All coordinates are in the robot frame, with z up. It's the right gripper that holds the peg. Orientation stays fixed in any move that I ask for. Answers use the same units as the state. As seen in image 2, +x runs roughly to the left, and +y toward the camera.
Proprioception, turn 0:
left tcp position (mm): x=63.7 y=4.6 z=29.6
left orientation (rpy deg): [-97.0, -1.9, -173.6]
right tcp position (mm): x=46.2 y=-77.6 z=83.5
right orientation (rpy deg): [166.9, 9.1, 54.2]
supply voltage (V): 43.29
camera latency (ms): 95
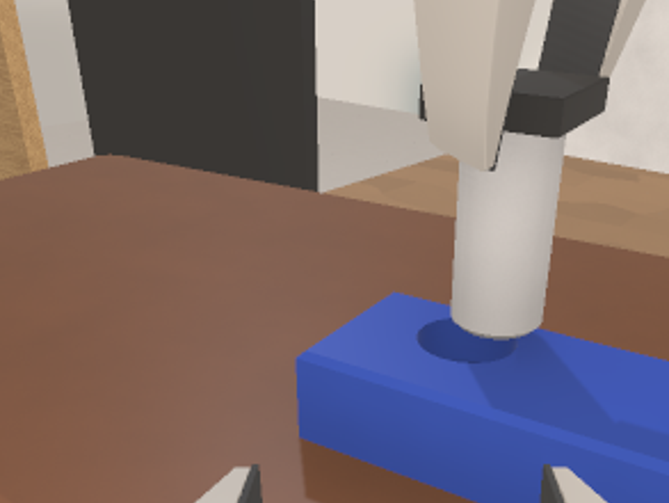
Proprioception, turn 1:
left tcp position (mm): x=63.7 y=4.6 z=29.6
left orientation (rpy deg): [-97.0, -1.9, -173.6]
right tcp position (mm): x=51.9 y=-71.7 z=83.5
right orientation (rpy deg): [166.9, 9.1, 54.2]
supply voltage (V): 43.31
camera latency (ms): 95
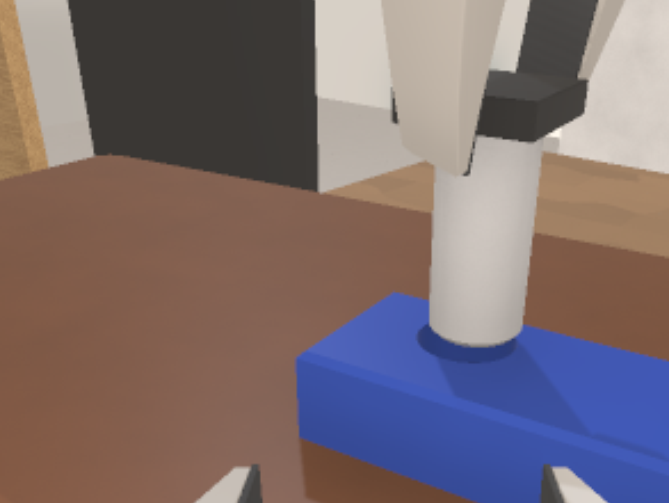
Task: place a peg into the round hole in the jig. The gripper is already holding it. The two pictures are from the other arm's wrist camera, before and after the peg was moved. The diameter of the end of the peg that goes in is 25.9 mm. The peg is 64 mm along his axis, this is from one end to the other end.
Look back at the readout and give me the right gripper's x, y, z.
x=51.9 y=-71.7 z=83.5

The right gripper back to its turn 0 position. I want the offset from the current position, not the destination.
x=-5.7 y=-5.9 z=0.0

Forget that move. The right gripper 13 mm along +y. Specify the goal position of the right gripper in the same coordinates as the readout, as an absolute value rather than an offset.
x=51.9 y=-58.7 z=83.5
